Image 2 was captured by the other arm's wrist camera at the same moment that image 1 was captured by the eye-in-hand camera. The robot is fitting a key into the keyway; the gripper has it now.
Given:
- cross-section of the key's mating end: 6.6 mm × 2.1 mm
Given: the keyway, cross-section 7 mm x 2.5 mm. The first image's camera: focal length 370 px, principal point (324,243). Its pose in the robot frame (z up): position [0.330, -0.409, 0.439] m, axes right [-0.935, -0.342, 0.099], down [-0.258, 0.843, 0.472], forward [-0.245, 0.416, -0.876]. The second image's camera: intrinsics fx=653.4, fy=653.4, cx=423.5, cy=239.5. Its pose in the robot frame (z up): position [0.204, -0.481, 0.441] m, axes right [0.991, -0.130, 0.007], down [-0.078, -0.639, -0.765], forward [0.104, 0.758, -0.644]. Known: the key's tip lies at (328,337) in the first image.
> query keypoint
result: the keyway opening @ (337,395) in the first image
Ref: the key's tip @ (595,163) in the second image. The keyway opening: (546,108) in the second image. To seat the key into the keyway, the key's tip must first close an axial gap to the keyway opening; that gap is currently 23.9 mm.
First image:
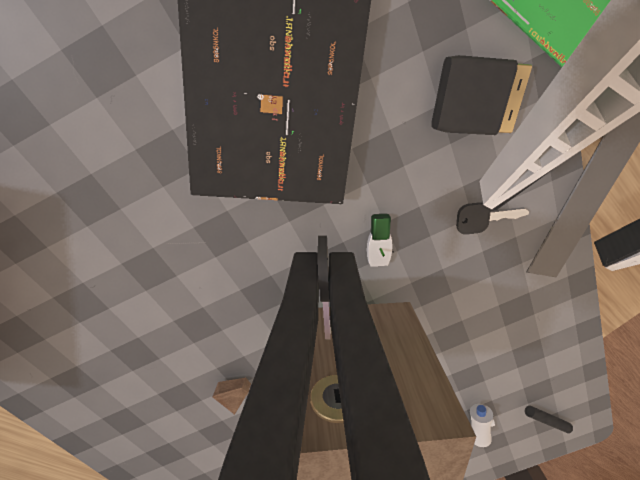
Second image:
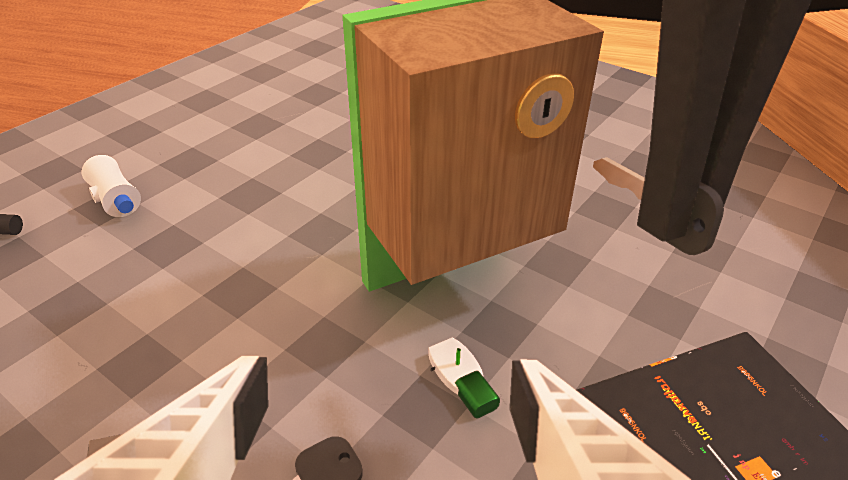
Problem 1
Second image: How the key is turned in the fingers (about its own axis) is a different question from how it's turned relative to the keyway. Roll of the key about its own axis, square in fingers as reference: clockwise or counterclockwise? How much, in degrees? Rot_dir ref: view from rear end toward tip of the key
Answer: 0°
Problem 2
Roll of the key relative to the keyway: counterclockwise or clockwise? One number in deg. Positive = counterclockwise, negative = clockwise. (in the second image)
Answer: -6
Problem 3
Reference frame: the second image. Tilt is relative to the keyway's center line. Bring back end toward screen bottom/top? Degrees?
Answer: Toward screen bottom, 6°
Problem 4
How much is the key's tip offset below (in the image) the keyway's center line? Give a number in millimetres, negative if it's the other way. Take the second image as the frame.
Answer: +5
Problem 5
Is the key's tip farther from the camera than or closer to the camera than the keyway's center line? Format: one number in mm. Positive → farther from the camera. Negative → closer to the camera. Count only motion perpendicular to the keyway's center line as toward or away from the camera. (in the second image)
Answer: +8
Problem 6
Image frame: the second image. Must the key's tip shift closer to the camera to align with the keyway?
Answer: yes
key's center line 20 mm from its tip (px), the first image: (325,301)
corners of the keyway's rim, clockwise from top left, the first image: (333,389), (339,388), (341,402), (335,403)
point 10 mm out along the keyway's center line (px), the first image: (338,378)
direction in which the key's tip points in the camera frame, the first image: [0.05, 0.83, 0.56]
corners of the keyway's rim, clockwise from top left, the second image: (544,99), (551,97), (548,116), (542,118)
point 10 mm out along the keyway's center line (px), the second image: (565,121)
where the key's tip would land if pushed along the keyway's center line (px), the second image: (551,129)
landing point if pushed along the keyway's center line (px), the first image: (327,379)
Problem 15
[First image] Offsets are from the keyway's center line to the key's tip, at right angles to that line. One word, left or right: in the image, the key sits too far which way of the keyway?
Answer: left
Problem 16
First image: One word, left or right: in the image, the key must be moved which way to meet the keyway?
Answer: right
